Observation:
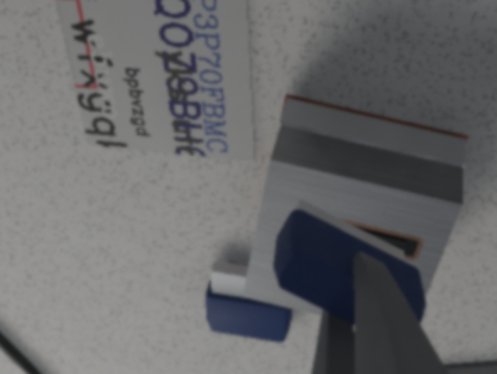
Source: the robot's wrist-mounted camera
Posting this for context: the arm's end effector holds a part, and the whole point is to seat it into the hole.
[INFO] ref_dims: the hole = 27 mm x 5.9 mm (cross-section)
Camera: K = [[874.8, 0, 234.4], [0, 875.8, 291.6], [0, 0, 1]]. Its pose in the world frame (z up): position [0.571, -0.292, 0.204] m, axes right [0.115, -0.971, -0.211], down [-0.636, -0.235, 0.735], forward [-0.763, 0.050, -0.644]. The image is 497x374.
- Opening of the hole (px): [367, 237]
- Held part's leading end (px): [347, 234]
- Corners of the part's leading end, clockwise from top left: [300, 198], [404, 251], [392, 269], [289, 217]
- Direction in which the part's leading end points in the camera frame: [0.09, -0.46, 0.88]
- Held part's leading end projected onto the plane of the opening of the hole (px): [361, 151]

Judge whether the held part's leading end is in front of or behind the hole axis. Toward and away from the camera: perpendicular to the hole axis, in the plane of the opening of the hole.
In front

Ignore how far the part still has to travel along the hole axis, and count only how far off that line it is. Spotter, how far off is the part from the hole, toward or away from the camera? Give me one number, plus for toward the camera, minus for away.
+26.5 mm

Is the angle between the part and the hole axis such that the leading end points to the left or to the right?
Left

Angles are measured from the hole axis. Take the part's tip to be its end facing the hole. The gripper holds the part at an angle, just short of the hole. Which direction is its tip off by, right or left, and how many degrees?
Left, 5 degrees

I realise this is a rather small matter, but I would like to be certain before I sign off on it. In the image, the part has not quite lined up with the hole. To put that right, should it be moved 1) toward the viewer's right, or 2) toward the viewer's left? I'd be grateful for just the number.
1

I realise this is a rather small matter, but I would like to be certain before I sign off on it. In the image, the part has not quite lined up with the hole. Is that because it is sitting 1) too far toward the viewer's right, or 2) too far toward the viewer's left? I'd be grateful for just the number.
2

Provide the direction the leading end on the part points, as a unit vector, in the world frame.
[-0.37, 0.06, -0.93]

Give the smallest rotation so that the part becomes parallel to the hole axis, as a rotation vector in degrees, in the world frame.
[-4, -15, 0]

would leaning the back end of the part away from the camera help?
yes

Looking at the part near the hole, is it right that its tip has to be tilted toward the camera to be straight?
Yes

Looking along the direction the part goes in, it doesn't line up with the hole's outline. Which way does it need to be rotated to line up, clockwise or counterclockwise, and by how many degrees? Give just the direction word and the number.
counterclockwise 16

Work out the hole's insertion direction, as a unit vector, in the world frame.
[-0.12, 0.00, -0.99]
